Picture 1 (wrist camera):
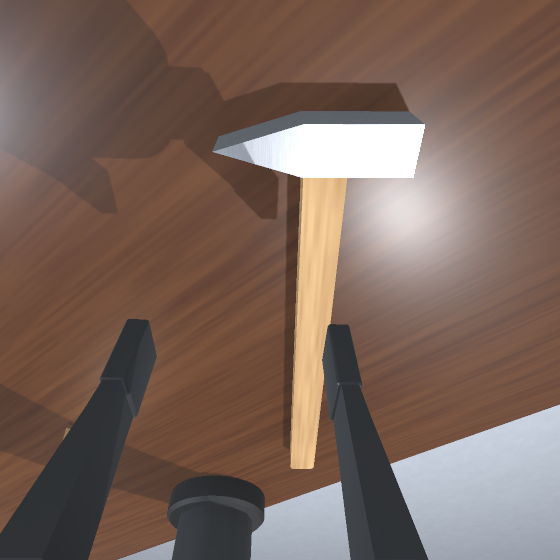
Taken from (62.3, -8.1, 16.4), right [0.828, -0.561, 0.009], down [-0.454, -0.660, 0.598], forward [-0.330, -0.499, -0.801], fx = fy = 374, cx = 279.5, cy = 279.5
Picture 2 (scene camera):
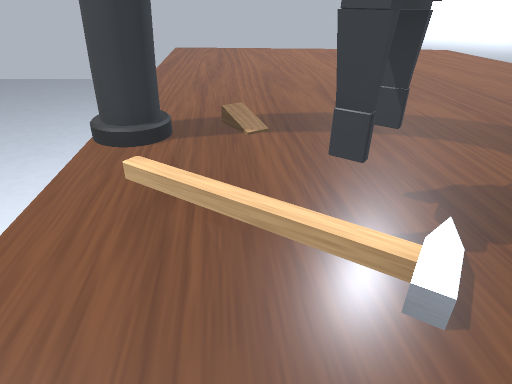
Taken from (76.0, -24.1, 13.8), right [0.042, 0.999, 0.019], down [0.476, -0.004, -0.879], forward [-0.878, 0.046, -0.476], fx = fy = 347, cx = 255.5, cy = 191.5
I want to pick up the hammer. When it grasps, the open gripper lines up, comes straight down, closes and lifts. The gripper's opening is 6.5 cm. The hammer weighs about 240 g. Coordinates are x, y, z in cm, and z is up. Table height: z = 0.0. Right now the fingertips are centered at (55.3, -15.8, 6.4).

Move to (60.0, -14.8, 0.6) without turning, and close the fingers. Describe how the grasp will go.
It's held firmly, and lifts cleanly.

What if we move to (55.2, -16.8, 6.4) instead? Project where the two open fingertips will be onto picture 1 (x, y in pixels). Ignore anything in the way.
(169, 354) and (334, 357)

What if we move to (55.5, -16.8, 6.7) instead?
(172, 357) and (342, 361)
